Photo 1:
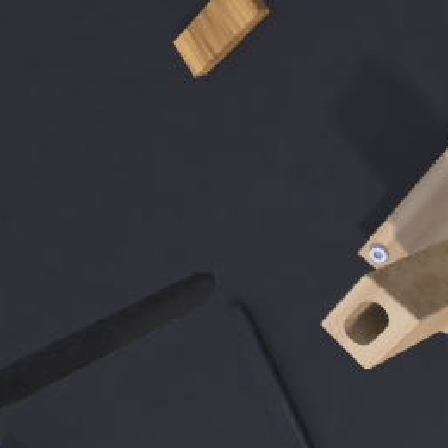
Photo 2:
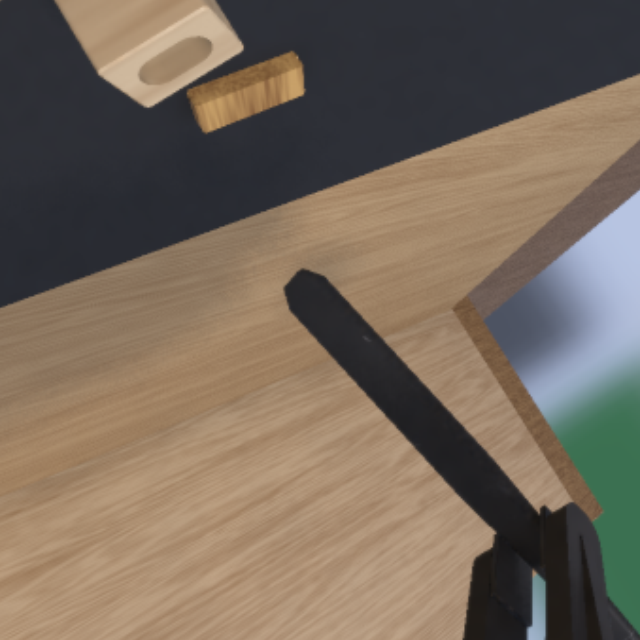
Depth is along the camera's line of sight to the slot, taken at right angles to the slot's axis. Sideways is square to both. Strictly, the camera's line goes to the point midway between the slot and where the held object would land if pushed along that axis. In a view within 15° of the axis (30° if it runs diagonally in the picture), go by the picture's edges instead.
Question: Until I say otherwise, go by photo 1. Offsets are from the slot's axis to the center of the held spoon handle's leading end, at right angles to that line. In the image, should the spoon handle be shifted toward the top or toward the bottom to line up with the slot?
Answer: Toward the bottom

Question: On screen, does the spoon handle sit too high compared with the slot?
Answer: Yes

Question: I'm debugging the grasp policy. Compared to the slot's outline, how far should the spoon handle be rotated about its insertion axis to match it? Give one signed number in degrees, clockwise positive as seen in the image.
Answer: 17°

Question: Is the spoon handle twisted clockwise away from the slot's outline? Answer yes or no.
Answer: No

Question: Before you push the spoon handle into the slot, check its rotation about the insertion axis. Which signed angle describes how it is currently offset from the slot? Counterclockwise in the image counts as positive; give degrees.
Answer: +17°

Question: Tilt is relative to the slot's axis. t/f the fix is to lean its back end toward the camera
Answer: true

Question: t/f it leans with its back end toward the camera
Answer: false

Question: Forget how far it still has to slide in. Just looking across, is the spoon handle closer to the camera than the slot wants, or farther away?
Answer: farther away

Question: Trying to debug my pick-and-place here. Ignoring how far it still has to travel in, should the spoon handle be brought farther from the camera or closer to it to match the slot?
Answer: Closer

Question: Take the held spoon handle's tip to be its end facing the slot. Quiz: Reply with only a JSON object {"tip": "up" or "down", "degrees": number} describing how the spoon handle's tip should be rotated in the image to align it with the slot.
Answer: {"tip": "down", "degrees": 4}
